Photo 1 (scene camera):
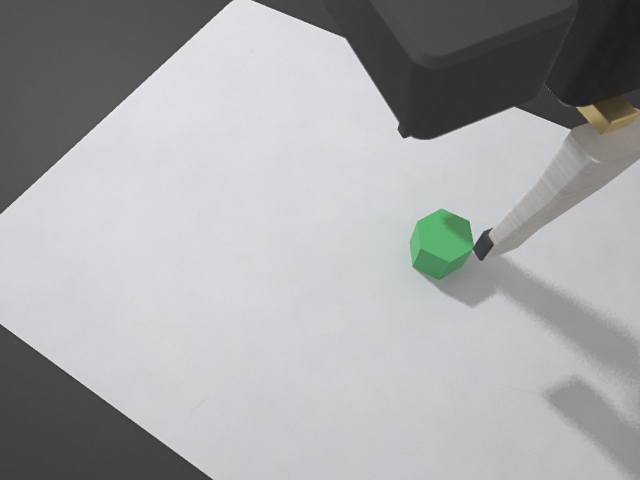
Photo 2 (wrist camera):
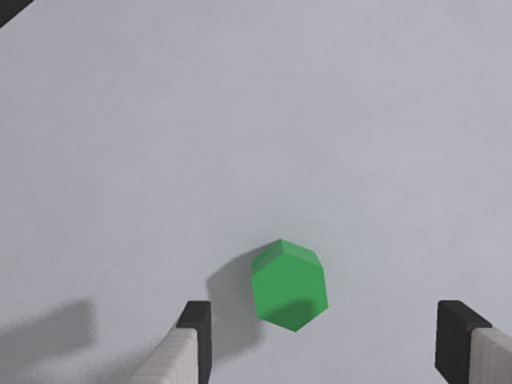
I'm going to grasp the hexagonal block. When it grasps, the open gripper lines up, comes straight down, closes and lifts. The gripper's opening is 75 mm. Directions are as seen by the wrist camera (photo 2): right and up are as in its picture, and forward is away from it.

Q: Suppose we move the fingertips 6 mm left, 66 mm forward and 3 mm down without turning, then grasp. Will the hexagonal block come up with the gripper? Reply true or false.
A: true
